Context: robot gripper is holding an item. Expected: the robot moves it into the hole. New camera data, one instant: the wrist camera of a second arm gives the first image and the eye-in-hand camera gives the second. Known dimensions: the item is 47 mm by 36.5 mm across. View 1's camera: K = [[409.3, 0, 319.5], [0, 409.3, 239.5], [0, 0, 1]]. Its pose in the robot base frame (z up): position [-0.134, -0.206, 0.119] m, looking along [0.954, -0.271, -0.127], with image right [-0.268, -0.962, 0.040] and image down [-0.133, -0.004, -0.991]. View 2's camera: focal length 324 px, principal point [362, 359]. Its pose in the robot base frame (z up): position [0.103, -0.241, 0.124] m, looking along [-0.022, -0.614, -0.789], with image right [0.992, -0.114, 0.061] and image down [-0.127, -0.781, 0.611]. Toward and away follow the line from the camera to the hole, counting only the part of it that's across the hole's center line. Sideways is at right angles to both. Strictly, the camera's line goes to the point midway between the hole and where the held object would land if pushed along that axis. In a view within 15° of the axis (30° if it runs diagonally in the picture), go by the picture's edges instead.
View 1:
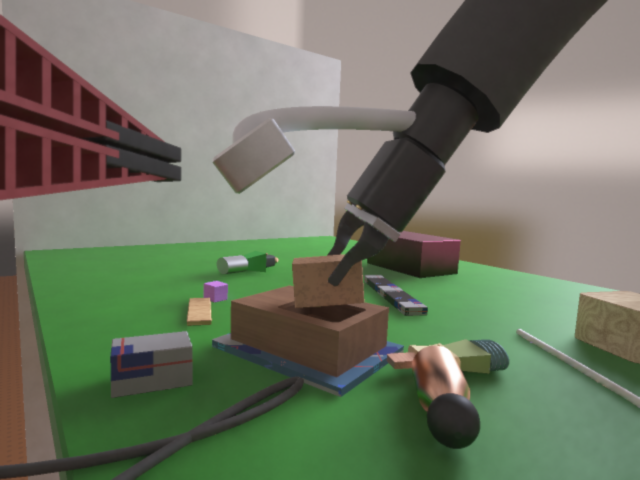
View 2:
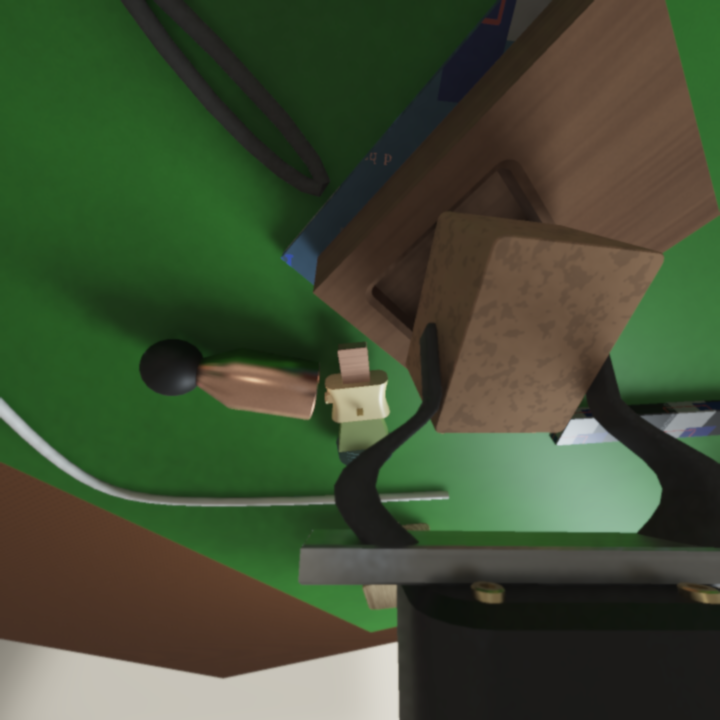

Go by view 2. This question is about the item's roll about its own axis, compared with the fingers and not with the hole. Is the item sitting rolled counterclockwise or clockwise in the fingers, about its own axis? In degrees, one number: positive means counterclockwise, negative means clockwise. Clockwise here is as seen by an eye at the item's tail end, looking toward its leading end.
-5
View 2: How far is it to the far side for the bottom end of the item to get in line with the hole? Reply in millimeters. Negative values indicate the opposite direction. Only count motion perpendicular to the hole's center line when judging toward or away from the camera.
-5.0
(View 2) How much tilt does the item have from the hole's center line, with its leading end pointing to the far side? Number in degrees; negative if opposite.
2
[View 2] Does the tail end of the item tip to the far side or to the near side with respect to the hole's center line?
Near side
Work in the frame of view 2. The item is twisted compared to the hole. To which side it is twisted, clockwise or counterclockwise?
Counterclockwise
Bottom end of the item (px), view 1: [328, 299]
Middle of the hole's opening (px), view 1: [322, 308]
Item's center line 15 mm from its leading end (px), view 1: [327, 279]
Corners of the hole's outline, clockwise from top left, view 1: [279, 307], [311, 296], [364, 309], [335, 322]
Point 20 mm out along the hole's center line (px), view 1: [323, 280]
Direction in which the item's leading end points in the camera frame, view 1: [0.07, 0.99, 0.07]
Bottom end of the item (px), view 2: [478, 303]
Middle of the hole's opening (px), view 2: [468, 280]
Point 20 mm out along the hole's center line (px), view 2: [494, 313]
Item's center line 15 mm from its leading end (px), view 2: [503, 325]
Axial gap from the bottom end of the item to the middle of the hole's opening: 5.6 mm
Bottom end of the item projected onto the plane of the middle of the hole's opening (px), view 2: [472, 295]
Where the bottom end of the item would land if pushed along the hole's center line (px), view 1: [328, 307]
